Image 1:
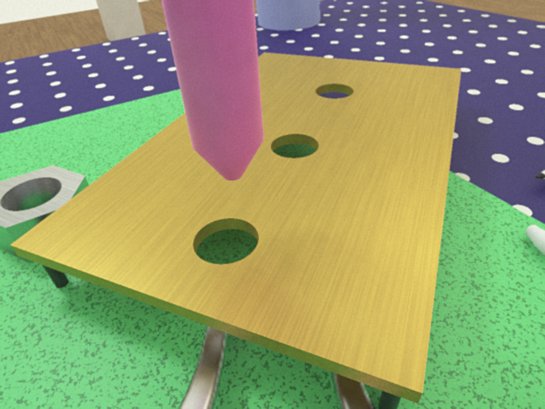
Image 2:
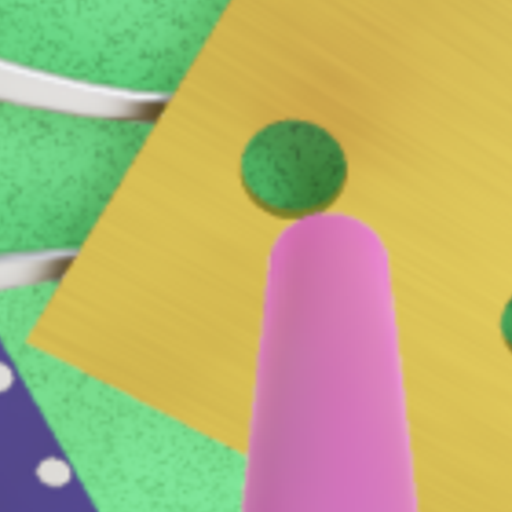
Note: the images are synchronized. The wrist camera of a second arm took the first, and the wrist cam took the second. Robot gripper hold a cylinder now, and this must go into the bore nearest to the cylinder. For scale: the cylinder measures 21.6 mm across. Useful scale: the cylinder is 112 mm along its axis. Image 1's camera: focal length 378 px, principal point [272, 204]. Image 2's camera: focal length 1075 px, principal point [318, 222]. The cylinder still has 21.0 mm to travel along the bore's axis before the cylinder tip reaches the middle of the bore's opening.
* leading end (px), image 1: [232, 174]
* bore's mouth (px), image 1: [225, 239]
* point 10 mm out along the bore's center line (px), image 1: [222, 217]
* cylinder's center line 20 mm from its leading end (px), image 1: [224, 117]
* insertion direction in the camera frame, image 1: [0.05, 0.78, 0.63]
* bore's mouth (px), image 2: [293, 170]
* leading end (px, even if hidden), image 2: [328, 237]
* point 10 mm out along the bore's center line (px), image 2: [292, 189]
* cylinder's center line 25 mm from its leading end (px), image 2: [328, 300]
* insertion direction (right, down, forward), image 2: [0.01, -0.41, 0.91]
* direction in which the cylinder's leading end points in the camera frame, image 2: [0.01, -0.41, 0.91]
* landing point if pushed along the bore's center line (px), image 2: [328, 194]
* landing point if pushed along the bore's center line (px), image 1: [239, 223]

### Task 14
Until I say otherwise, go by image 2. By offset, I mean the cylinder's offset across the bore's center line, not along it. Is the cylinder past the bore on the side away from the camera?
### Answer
Yes

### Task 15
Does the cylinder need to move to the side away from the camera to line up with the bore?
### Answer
No

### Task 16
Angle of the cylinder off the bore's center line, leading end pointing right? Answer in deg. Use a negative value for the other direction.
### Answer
0
